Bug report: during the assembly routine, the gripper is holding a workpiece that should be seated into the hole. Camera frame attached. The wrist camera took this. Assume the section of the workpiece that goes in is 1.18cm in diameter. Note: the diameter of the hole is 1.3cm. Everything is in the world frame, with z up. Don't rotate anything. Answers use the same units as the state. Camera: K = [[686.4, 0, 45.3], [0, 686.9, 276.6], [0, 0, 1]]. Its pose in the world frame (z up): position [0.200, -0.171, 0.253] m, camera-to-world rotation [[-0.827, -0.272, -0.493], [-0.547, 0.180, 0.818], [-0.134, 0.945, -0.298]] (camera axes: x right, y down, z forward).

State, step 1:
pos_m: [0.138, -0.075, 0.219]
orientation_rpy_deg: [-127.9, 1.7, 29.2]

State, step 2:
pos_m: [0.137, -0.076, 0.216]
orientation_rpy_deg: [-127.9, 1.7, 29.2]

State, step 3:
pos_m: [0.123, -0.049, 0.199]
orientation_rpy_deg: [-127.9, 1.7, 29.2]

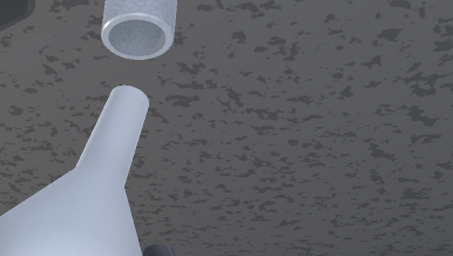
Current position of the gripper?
[0.123, -0.049, 0.199]

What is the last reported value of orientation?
[-127.9, 1.7, 29.2]

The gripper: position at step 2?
[0.137, -0.076, 0.216]

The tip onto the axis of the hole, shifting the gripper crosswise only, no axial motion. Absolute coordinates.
[0.129, -0.058, 0.199]
